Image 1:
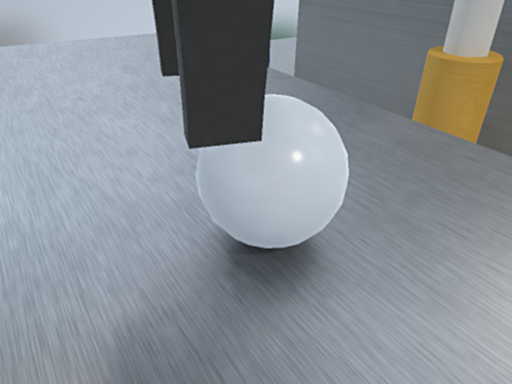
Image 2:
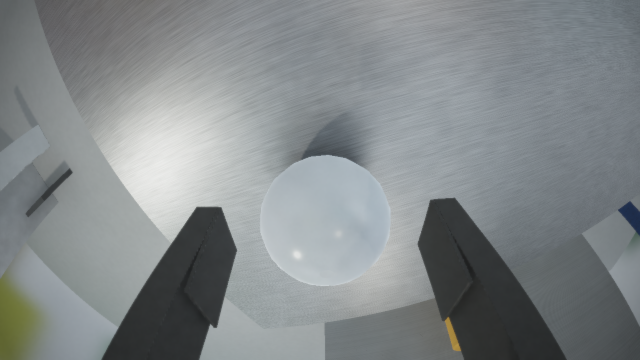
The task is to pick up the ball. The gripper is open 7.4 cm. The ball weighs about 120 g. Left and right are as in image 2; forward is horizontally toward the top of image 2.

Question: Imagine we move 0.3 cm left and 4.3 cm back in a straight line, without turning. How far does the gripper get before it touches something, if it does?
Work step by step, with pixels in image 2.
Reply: Path of the gripper's tip: [326, 228] to [318, 289]
Height above the table: 7.5 cm to 7.5 cm
Nothing is in the way.
Answer: All the way
